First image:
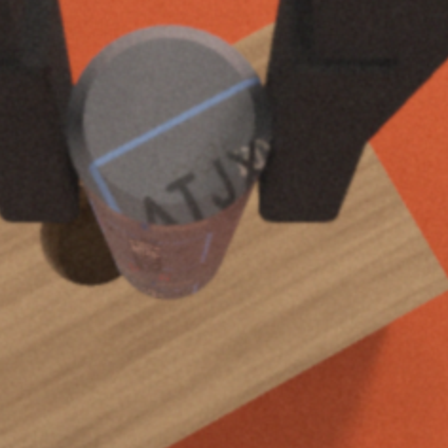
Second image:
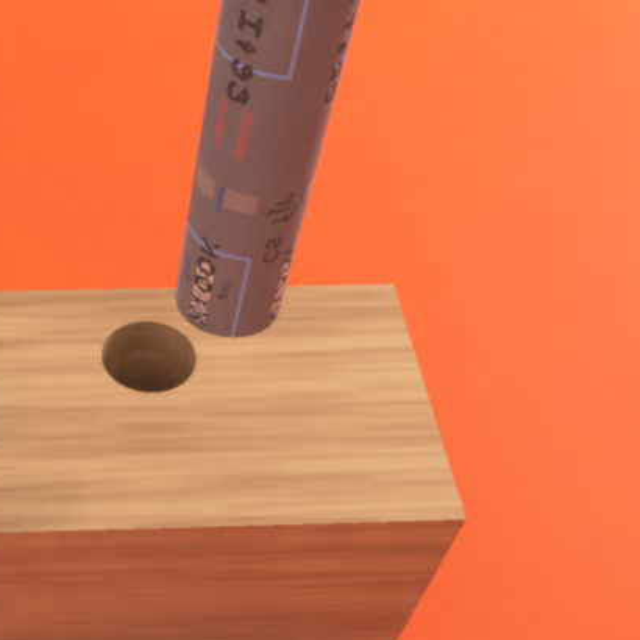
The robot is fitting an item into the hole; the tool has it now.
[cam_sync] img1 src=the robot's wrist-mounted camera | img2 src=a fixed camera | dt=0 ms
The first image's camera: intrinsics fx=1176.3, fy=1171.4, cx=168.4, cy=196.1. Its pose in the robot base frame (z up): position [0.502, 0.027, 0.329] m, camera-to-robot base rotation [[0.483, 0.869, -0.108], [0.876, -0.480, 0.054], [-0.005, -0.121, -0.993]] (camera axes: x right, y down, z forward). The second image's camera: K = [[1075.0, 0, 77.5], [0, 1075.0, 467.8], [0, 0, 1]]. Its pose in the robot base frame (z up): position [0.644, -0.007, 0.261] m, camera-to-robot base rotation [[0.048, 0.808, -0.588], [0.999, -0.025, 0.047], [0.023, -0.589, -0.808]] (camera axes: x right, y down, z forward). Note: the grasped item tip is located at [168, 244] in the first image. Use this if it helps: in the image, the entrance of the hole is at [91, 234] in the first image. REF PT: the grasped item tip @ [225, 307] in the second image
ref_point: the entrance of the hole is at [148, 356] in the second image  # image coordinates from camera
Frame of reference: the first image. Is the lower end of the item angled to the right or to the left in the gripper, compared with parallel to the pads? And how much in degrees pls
0°
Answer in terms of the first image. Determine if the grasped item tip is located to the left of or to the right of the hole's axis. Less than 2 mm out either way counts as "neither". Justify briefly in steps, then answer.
Lower end at [168, 244], hole at [91, 234]
Gap along the axis ≈ 28.6 mm
Pushed straight in, it lands at [169, 255]
Its miss has a component of 78.5 px to the right
Scale that way ≈ 4.53 px/mm
Offset = 78.5 / 4.53 = 17.3 mm
Answer: right
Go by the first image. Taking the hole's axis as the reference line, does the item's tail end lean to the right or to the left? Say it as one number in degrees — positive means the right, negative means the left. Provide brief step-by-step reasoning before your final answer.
Lower end at [168, 244]
50 mm back along its center line: [168, 206]
If it were straight, that would be at [167, 219]
The difference has a component of 1.5 px to the right
At about 6.48 px/mm, that's 1.5 / 6.48 = 0.2 mm
Its tail end leans asin(0.2 / 50) = 0° that way
Answer: 0
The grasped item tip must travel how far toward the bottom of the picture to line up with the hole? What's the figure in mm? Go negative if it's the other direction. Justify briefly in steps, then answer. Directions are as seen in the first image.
Lower end at [168, 244], hole at [91, 234]
Gap along the axis ≈ 28.6 mm
Pushed straight in, it lands at [169, 255]
Its miss has a component of 20.3 px toward the bottom of the picture
Scale that way ≈ 4.5 px/mm
Offset = 20.3 / 4.5 = 4.5 mm
Answer: -4.5
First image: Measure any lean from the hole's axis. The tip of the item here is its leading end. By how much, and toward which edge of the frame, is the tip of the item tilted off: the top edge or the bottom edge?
2° toward the bottom edge
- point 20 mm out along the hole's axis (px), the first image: [84, 226]
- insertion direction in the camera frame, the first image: [0.00, 0.12, 0.99]
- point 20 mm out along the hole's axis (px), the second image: [155, 295]
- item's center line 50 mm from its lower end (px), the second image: [269, 96]
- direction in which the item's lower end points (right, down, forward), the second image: [-0.05, 0.62, 0.79]
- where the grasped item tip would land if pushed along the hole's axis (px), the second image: [209, 394]
